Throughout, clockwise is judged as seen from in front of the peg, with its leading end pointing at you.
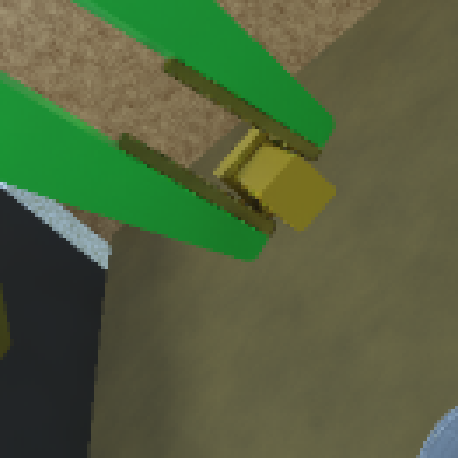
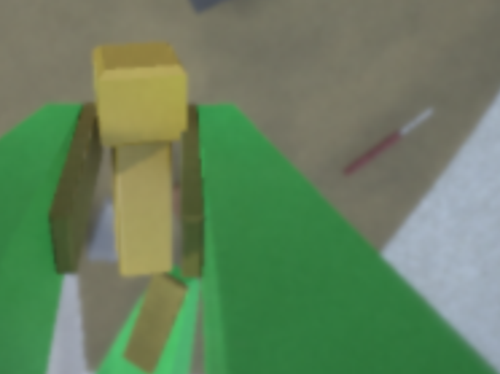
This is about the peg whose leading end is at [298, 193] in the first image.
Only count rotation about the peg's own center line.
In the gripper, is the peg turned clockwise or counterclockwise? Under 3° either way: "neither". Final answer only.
Clockwise
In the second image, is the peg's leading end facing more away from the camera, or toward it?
Away
